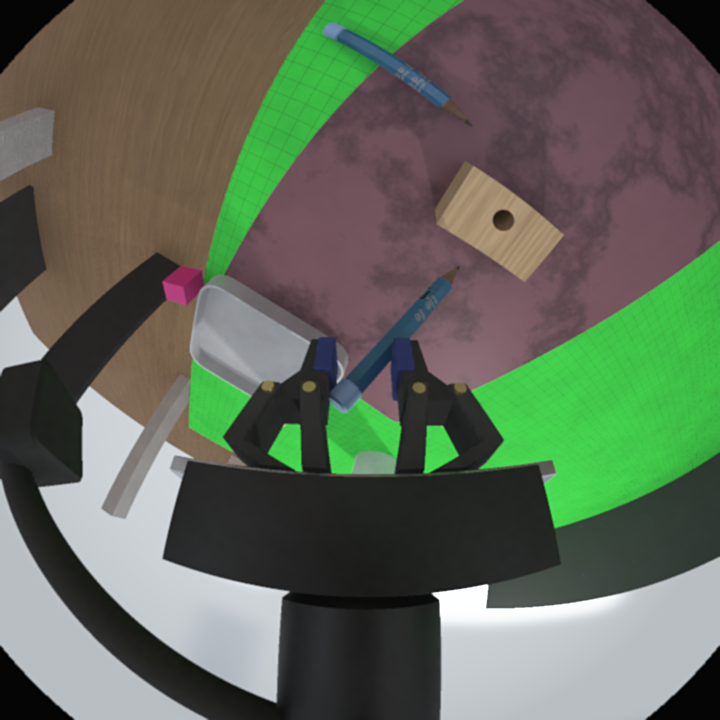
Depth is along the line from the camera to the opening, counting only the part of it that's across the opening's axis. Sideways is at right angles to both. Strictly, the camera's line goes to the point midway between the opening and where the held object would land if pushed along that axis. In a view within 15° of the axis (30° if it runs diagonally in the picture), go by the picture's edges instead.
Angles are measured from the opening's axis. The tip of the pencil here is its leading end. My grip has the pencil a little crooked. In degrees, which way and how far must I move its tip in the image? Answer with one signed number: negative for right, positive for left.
30°
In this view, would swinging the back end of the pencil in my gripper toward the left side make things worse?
Yes
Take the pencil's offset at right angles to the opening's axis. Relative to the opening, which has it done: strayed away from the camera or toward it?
away
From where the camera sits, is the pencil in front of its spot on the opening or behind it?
behind
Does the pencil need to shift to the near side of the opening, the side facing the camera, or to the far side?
near
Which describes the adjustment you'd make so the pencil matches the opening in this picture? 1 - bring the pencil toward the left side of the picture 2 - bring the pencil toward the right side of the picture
2
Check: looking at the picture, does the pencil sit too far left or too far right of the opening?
Too far left
